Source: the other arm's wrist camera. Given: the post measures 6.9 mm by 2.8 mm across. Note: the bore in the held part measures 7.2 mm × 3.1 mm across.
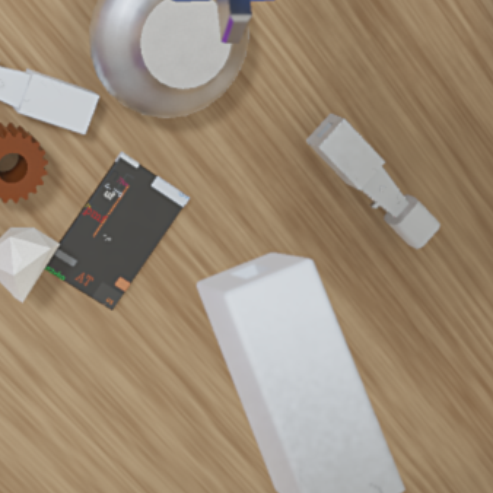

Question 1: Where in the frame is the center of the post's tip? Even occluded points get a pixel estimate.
[236, 32]

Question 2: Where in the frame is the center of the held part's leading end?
[250, 271]

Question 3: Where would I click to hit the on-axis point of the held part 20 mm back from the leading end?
[318, 444]

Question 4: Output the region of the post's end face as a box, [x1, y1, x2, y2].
[225, 20, 247, 43]

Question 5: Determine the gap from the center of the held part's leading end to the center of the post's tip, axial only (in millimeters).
30.7 mm

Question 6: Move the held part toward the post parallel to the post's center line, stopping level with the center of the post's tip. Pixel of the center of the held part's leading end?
[224, 32]

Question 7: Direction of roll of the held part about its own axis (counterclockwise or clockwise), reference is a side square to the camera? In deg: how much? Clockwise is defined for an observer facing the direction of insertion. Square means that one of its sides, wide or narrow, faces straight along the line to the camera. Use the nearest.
Clockwise, 13°

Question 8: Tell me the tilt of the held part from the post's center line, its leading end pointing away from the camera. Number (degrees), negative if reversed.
-24

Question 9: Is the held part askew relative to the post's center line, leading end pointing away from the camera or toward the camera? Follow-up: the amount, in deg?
Toward, 24°

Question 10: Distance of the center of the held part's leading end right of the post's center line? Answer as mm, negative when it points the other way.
-1.6

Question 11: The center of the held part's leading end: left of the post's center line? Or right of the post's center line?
Left

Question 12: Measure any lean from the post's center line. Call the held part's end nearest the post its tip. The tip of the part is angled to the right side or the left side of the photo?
It is angled to the left side.

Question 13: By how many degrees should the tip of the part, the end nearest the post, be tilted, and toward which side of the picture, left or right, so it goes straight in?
15° to the right

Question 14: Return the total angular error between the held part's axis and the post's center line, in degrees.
28°
